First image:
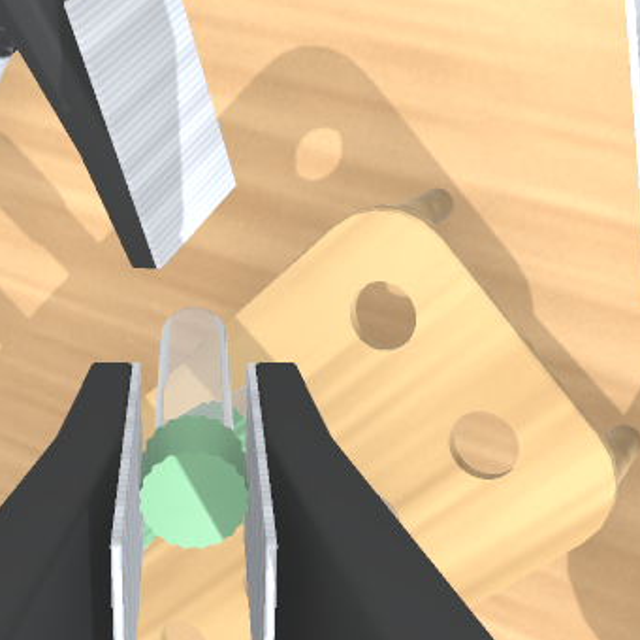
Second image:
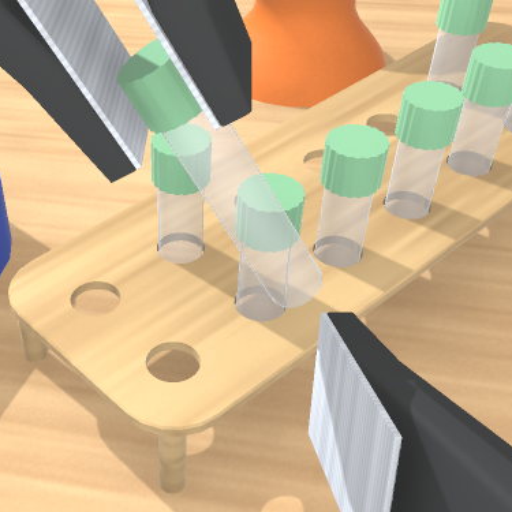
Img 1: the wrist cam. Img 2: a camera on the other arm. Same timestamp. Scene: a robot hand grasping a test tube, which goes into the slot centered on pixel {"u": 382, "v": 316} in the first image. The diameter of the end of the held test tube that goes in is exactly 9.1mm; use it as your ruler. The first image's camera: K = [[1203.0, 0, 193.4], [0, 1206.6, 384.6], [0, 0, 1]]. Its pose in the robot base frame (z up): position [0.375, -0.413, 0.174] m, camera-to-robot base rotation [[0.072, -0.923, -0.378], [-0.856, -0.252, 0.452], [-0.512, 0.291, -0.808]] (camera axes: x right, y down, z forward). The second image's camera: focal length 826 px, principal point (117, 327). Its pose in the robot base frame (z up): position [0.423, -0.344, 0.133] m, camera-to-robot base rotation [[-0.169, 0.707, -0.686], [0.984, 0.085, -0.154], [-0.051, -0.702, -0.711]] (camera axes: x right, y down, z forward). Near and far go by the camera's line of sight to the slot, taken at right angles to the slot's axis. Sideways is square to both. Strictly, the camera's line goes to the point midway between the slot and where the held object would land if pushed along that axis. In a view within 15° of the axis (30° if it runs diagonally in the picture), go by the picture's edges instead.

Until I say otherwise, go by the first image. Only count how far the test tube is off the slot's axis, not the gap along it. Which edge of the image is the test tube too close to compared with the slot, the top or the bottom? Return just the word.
top
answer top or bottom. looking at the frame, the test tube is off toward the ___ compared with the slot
top
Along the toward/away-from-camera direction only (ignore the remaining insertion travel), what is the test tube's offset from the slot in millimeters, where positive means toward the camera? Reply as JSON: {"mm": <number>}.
{"mm": -18.2}
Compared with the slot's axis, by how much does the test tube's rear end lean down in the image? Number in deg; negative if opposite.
20
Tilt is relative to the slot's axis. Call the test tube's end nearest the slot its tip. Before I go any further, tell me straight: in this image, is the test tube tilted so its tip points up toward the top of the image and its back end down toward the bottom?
Yes
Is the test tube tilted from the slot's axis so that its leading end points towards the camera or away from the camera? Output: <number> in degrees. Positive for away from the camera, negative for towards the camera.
24
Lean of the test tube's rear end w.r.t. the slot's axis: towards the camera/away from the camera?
towards
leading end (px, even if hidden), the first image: (193, 336)
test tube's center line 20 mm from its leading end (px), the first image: (193, 394)
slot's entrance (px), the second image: (173, 361)
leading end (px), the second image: (298, 289)
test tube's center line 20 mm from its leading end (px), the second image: (242, 201)
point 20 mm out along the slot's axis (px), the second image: (172, 280)
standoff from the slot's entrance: 16.8 mm
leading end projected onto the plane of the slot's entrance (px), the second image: (289, 357)
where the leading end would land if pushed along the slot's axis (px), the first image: (251, 307)
